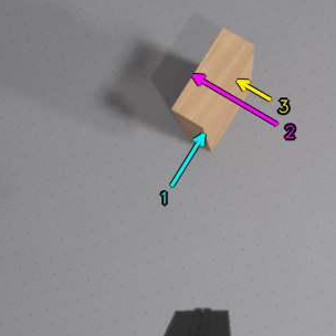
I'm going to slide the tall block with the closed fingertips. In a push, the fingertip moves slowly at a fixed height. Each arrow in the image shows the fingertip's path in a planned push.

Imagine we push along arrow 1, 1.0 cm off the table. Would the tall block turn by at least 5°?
No
